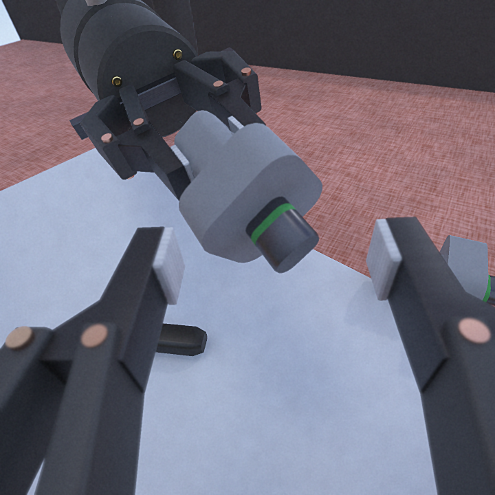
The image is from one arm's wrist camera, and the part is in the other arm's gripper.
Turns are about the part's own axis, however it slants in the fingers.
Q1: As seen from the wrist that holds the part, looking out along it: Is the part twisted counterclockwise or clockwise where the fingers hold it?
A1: Clockwise
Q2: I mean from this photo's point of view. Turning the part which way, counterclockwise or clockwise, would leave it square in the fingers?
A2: Clockwise
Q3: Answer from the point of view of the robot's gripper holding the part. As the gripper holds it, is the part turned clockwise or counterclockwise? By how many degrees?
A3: Clockwise, 29°
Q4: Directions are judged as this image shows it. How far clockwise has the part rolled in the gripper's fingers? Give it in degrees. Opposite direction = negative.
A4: -29
